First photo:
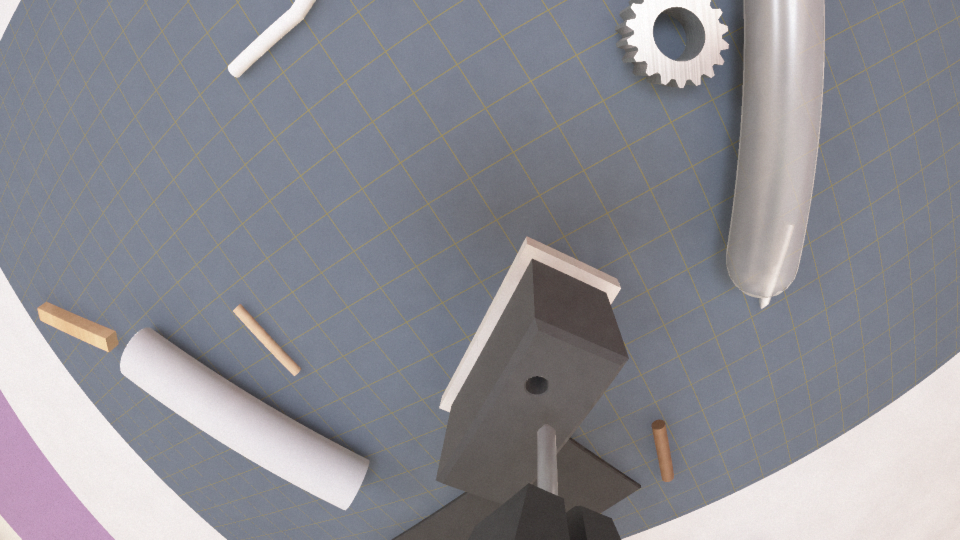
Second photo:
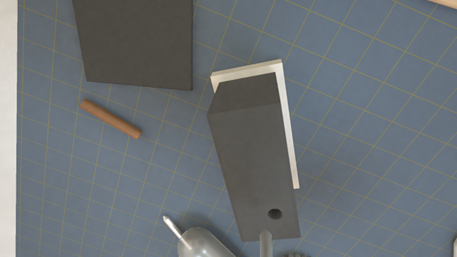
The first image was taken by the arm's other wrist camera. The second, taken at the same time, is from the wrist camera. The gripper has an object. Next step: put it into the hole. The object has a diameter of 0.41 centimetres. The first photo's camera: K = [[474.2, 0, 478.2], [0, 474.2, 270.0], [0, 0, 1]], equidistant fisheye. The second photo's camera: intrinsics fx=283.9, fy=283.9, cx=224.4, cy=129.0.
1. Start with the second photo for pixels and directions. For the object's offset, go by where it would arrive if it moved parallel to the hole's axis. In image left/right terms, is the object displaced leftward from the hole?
Yes
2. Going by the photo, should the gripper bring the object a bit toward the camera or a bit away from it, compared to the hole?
A bit away from the camera, 2.0 mm.
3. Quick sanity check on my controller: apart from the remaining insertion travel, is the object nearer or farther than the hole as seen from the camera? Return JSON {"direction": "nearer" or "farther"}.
{"direction": "nearer"}
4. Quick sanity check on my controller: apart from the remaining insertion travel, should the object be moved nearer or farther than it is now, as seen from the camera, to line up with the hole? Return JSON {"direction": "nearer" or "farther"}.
{"direction": "farther"}
